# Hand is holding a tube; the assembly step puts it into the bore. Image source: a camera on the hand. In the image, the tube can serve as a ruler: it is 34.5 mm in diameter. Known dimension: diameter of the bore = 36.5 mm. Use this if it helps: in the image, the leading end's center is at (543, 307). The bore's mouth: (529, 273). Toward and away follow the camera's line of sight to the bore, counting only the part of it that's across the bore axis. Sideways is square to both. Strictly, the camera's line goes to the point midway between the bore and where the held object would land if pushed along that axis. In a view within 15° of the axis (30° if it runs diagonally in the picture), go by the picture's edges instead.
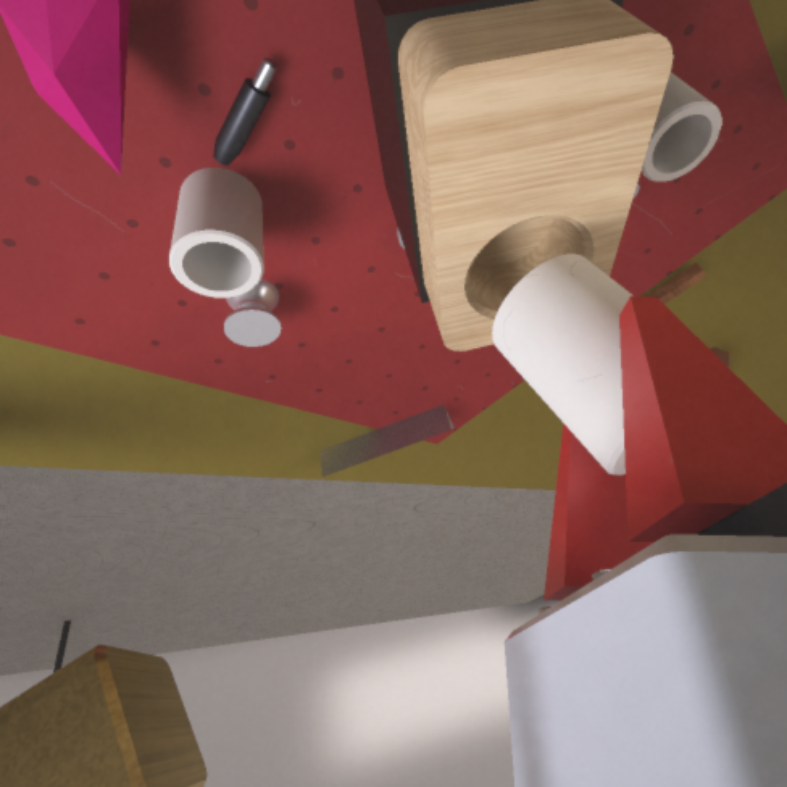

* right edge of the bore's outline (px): (586, 241)
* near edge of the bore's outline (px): (508, 233)
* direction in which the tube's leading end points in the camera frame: [-0.49, -0.64, 0.58]
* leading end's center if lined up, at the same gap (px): (547, 306)
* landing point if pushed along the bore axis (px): (525, 274)

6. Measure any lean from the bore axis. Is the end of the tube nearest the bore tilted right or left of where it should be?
left

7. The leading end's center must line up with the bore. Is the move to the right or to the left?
right

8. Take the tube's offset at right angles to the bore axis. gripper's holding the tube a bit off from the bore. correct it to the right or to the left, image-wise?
to the right
